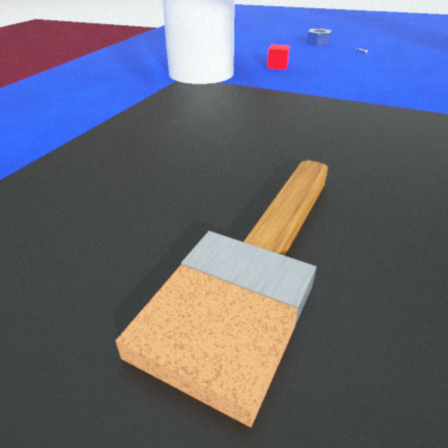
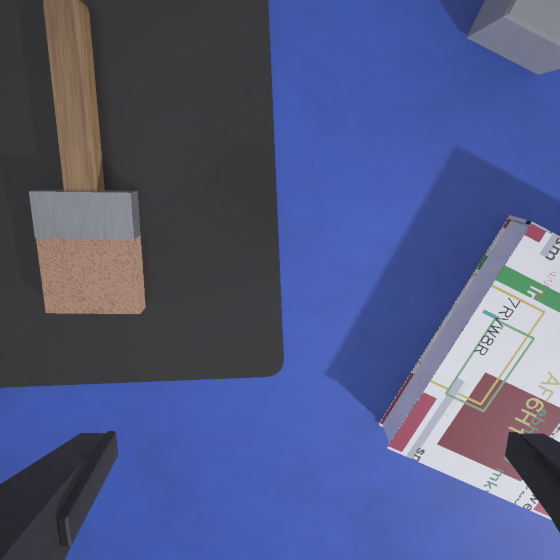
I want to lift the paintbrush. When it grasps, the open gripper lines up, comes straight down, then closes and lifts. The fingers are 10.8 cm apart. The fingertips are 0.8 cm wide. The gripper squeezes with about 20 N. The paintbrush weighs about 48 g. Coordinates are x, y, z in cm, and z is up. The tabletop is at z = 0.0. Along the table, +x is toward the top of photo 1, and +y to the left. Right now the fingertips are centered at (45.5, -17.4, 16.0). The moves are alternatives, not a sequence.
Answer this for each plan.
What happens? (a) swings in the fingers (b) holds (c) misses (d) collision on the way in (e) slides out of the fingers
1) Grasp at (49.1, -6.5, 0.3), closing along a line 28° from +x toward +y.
e
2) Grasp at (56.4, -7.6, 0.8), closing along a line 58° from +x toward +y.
b
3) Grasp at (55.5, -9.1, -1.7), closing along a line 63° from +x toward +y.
d
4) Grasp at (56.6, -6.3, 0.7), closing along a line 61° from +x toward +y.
d
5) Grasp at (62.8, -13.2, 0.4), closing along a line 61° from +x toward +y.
b
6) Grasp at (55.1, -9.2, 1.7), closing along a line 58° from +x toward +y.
c
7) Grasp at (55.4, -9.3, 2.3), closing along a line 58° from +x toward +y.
c
